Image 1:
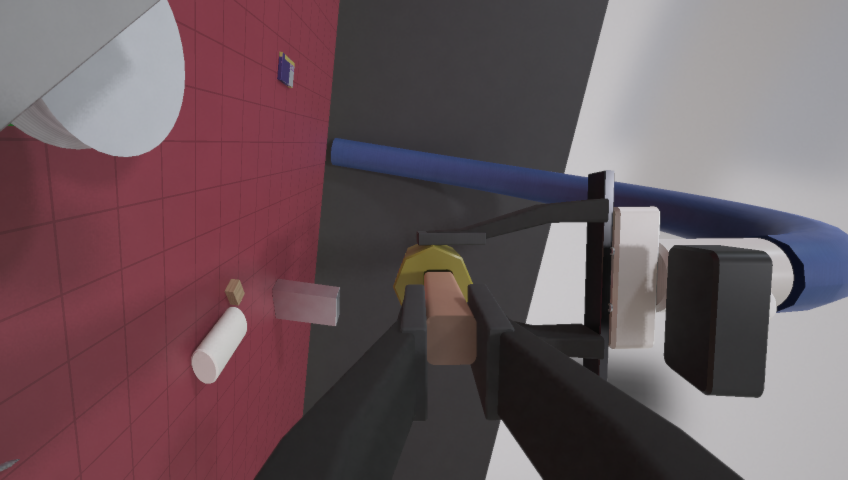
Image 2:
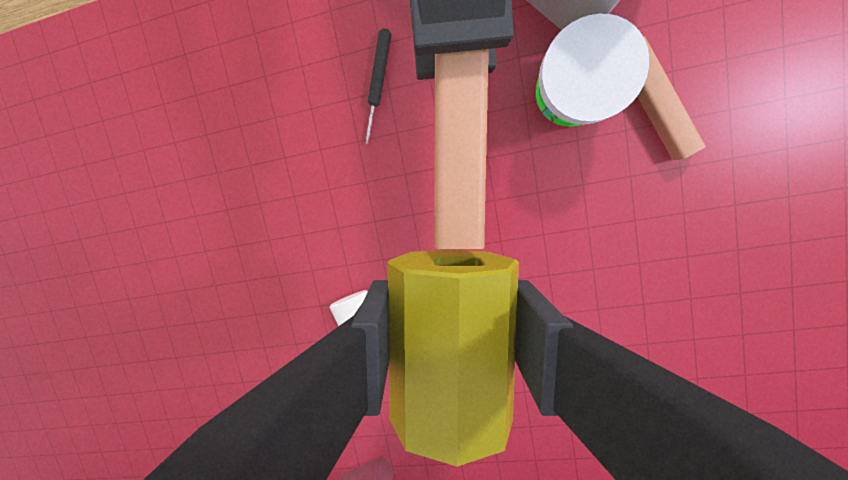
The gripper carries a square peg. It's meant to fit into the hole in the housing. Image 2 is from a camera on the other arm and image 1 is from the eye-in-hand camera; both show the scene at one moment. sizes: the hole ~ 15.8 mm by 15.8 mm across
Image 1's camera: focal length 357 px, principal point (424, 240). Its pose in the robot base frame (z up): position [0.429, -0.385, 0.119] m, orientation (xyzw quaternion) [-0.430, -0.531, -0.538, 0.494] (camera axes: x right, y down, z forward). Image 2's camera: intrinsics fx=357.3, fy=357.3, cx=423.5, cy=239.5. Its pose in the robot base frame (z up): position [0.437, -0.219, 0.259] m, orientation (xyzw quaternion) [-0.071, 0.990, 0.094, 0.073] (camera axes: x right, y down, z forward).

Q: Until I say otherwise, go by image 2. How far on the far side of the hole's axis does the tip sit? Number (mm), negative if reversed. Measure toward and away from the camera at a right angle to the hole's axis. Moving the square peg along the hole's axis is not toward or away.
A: 0.0

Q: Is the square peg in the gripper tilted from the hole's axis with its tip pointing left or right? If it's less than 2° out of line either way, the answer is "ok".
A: ok

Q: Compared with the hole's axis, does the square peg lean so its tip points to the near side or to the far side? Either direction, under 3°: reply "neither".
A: neither

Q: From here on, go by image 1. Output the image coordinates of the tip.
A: (438, 286)

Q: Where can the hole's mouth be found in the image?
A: (438, 284)

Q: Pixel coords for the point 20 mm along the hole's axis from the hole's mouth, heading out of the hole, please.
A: (440, 292)

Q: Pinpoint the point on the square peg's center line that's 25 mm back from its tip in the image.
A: (441, 297)

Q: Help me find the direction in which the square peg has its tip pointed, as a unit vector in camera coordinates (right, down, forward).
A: [-0.01, -0.08, 1.00]

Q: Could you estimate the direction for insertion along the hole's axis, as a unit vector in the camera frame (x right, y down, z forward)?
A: [-0.01, -0.08, 1.00]

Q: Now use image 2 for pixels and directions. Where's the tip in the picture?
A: (458, 245)

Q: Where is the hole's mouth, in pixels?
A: (457, 260)

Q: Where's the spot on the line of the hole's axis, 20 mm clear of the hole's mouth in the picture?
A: (458, 200)

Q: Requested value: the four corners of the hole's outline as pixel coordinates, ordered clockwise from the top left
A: (433, 256), (478, 256), (485, 265), (434, 265)

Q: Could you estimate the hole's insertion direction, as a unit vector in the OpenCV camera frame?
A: [0.00, 0.99, 0.14]

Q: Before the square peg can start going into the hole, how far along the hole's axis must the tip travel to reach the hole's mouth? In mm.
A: 5.1 mm

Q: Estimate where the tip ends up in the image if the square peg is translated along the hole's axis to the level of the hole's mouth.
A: (457, 260)

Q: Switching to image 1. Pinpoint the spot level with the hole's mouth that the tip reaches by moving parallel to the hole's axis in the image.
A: (438, 284)
